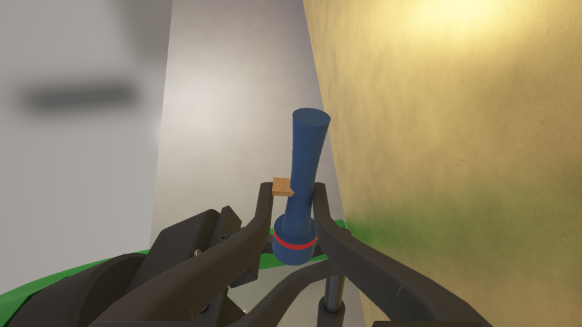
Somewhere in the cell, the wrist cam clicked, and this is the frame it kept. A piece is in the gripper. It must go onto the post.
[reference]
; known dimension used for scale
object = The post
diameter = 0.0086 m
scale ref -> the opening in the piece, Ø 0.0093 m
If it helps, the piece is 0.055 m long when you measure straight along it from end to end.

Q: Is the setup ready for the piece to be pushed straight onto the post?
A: No. Tilt the piece's back end 5° left and 2° away from the camera, pivoting on its leading end. Move the piece 18.6 mm right and 11.1 mm away from the camera. Then slide it straight on.
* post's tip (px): (341, 234)
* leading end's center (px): (293, 248)
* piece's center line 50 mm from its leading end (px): (309, 131)
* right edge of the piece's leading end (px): (313, 251)
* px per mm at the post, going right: 2.5
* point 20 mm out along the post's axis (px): (346, 195)
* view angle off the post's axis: 46°
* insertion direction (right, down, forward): [-0.01, 0.86, 0.52]
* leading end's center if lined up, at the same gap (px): (341, 232)
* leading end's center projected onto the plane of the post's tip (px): (293, 250)
